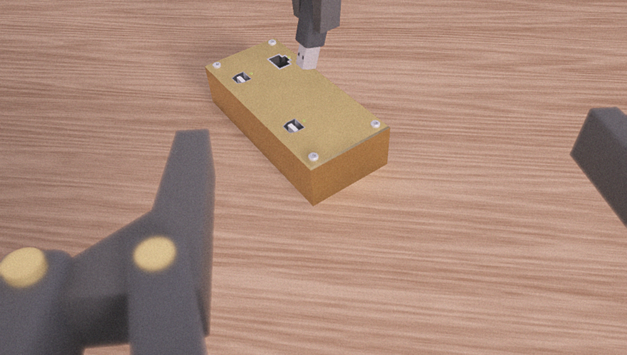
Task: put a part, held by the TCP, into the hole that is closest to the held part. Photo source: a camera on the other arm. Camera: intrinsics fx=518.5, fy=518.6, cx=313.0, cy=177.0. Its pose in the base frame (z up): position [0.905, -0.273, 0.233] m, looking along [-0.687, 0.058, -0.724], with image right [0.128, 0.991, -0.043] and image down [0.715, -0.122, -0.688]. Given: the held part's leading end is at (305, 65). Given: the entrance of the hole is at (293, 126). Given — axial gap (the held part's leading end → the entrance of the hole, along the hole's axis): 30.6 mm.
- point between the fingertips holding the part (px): (316, 20)
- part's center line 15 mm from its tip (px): (310, 36)
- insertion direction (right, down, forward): [0.04, 0.69, 0.72]
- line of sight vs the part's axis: 63°
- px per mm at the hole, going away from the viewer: 1.3
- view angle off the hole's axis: 49°
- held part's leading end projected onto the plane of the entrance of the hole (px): (308, 114)
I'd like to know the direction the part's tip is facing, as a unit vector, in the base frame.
[0.09, -0.24, -0.97]
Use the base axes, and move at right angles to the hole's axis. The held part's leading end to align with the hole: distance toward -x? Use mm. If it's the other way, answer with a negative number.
-8
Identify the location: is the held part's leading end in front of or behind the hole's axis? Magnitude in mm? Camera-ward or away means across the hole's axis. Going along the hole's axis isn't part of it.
8 mm behind
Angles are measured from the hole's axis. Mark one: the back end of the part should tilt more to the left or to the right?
left
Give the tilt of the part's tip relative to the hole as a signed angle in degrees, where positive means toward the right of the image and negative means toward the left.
-13°
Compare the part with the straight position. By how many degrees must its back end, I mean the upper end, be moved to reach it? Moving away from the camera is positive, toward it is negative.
-6°
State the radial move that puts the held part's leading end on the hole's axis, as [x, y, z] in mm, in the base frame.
[7.8, -8.9, 0.0]
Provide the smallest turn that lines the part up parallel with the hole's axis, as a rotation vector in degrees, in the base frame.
[14, 5, 0]
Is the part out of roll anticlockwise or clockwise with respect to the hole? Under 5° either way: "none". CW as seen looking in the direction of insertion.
none
